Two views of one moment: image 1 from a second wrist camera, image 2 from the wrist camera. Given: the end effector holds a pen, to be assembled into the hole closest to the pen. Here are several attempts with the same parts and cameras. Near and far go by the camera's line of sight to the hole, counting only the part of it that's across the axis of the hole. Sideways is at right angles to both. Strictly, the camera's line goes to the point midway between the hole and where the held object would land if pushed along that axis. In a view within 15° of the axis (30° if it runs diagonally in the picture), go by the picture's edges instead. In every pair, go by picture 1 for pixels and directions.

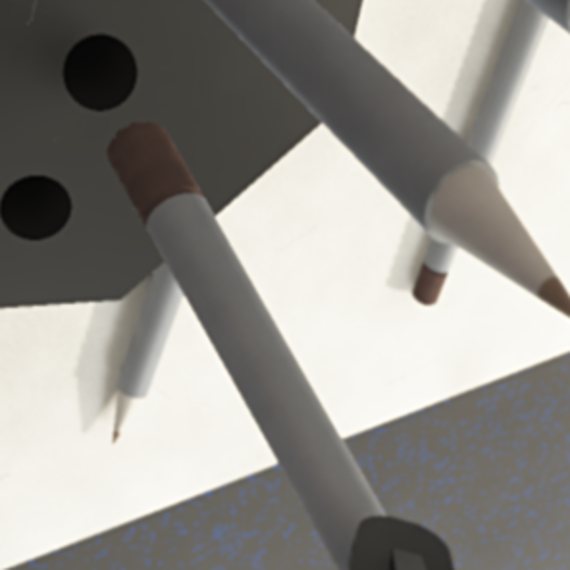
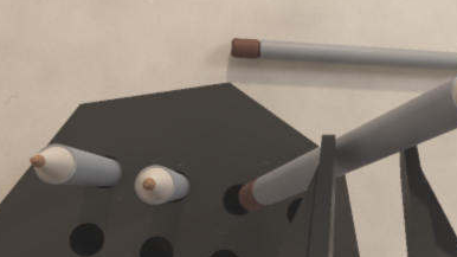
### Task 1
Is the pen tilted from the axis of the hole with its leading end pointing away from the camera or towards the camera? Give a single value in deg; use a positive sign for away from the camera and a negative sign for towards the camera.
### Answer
-19

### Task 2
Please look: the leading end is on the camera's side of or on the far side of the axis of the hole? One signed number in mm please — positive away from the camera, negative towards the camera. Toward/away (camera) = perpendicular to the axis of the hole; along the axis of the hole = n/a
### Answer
2

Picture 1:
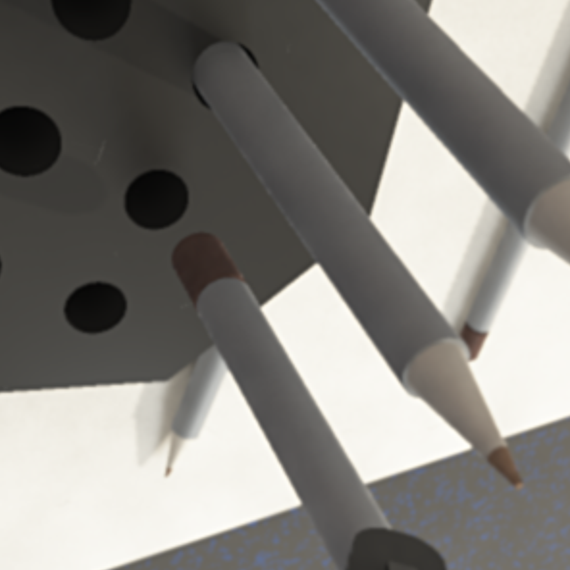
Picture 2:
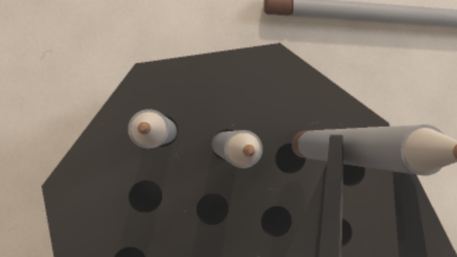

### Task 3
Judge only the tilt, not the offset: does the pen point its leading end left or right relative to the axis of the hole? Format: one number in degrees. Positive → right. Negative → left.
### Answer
1

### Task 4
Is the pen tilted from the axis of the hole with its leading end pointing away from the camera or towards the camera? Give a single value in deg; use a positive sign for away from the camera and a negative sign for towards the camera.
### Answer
-1

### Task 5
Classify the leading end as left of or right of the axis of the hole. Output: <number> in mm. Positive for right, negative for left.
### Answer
1

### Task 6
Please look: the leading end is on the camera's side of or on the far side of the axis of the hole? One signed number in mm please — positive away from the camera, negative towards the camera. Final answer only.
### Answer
5

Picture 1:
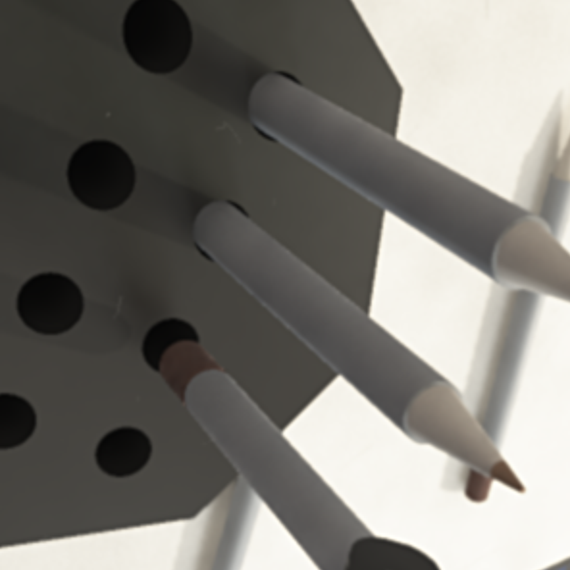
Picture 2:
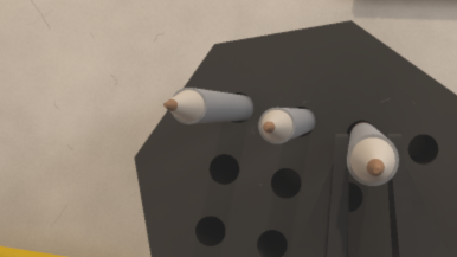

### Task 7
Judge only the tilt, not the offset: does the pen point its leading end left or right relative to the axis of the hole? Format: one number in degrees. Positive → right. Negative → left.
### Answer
0

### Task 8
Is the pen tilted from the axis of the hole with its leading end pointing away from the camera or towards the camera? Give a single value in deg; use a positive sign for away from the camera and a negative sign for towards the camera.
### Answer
0

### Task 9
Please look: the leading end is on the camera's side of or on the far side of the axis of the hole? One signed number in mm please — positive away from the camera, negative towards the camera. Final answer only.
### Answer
0
